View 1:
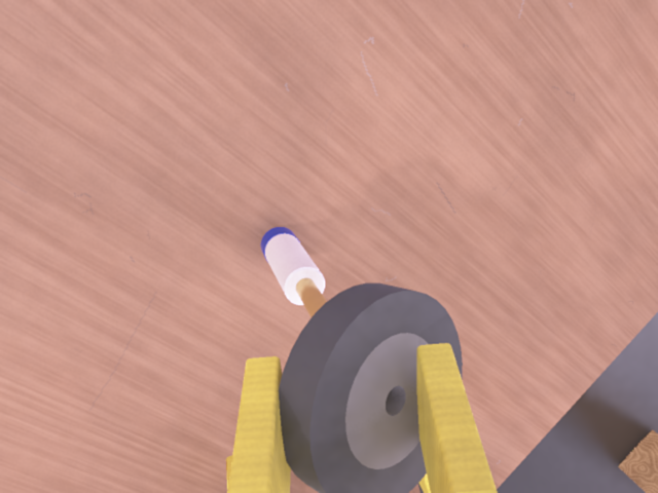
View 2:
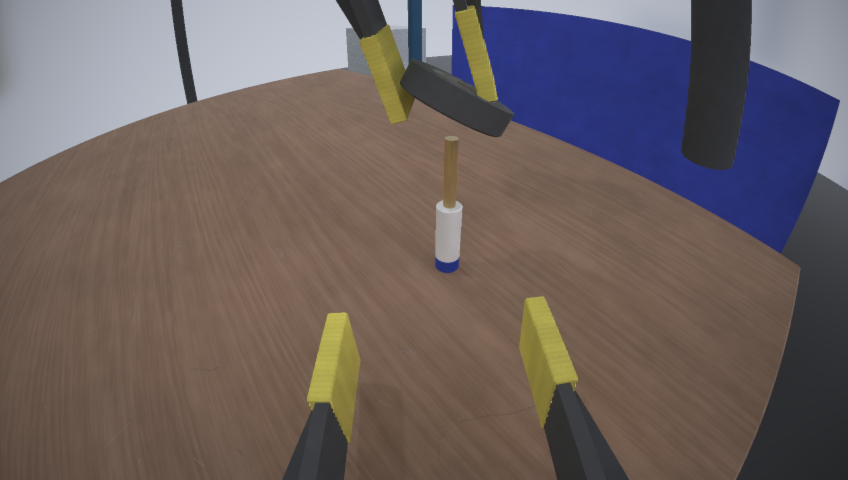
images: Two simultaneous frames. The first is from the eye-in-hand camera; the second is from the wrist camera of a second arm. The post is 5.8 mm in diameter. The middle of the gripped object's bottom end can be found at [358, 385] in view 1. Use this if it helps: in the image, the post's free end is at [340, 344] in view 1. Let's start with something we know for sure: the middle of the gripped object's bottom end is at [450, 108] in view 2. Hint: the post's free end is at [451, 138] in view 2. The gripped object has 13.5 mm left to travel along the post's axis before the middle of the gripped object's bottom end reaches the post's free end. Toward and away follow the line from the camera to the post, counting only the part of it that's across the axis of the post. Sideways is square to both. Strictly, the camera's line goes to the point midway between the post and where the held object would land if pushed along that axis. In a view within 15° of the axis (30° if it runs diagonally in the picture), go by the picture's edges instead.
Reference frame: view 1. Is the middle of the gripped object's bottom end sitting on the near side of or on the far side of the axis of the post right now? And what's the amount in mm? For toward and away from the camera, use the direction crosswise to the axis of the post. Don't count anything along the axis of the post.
far side, 2 mm
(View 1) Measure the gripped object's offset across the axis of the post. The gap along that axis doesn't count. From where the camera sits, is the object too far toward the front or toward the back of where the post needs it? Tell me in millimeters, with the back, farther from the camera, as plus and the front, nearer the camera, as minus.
+2 mm
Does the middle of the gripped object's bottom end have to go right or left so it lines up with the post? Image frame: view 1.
right
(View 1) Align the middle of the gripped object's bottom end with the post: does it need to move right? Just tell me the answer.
yes
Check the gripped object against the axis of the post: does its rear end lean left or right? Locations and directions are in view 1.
right
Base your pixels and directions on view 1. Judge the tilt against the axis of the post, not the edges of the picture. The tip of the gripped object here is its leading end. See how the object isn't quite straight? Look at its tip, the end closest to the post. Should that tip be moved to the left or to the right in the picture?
Right
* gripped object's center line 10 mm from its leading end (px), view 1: [392, 399]
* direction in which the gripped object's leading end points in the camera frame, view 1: [-0.67, -0.11, 0.74]
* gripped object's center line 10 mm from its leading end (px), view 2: [462, 86]
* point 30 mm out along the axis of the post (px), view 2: [453, 66]
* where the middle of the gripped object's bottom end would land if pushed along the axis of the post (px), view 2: [450, 140]
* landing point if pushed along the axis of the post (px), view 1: [339, 353]
